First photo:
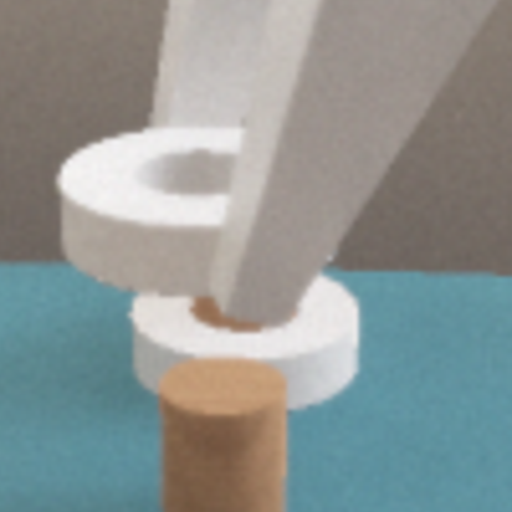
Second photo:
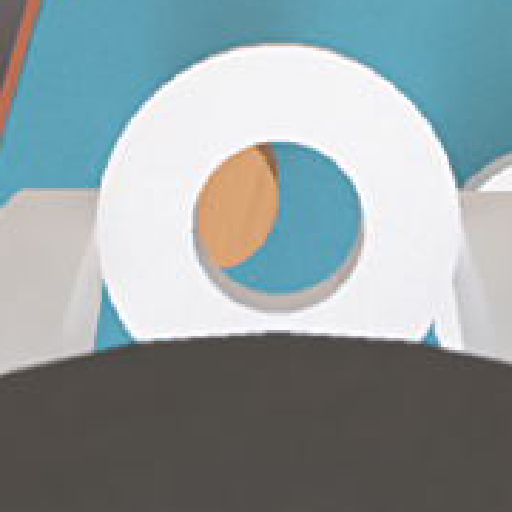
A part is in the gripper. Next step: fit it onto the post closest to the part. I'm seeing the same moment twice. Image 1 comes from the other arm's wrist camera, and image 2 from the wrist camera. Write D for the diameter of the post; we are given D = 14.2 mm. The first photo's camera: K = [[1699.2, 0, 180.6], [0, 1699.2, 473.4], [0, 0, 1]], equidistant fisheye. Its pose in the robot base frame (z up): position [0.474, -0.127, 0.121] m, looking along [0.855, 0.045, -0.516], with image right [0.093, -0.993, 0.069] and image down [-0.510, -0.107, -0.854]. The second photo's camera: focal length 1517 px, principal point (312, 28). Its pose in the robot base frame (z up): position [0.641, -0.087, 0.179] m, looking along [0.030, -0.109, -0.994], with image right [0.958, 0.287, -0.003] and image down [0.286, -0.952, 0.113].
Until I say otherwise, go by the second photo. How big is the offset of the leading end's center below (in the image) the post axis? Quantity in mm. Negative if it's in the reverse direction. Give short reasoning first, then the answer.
Leading end at (278, 212), post at (205, 199)
Gap along the axis ≈ 14.3 mm
Pushed straight on, it lands at (278, 190)
Its miss has a component of 8.5 px up in the image
Scale that way ≈ 10.09 px/mm
Offset = 8.5 / 10.09 = 0.8 mm
Final answer: -0.8
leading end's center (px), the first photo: (200, 241)
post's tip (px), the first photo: (223, 383)
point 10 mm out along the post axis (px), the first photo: (222, 302)
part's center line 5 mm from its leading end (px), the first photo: (200, 199)
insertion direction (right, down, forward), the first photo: [0.02, 0.86, 0.51]
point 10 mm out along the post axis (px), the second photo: (199, 215)
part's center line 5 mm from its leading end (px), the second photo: (278, 221)
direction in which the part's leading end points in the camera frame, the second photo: [-0.02, -0.03, 1.00]
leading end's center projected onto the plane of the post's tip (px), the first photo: (202, 356)

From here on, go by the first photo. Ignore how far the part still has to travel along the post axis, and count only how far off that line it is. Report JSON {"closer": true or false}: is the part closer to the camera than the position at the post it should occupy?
{"closer": false}

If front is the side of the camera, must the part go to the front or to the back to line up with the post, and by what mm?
To the front, 6.9 mm.

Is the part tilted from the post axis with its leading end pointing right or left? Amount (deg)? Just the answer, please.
0°
